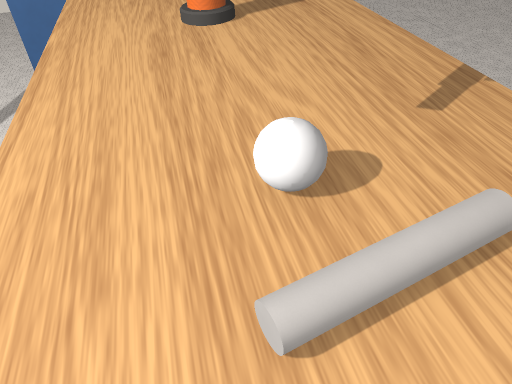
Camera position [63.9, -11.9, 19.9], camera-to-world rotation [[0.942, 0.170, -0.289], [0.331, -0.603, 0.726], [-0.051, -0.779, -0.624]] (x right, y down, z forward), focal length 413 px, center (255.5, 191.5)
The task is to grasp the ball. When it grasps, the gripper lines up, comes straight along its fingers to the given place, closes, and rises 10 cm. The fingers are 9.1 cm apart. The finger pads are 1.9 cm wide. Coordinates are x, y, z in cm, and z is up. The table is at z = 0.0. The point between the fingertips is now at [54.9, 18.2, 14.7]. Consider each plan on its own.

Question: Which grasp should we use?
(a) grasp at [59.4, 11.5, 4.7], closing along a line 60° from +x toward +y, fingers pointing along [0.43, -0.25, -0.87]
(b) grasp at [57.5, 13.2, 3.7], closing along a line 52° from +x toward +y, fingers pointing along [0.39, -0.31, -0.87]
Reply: (b)

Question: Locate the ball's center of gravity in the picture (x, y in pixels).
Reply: [290, 154]

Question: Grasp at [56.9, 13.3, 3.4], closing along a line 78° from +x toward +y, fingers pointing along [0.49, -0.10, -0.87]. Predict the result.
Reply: It's held firmly, and lifts cleanly.

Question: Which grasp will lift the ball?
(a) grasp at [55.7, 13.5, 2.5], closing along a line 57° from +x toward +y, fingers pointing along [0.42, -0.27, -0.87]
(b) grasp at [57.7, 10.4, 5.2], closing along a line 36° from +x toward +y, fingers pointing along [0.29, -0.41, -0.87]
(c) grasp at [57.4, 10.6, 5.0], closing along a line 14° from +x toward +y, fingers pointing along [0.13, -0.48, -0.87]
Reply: (a)

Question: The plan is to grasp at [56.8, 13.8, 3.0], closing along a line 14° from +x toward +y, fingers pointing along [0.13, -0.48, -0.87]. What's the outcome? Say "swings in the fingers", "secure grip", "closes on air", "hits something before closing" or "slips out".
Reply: secure grip

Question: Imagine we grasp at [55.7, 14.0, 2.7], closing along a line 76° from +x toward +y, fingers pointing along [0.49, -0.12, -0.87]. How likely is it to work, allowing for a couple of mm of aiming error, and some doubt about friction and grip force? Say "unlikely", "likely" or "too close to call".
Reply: likely

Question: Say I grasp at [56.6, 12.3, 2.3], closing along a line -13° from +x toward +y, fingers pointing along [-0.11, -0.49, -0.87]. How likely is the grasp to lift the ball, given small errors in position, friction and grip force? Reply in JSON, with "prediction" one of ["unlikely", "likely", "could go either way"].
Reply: {"prediction": "likely"}
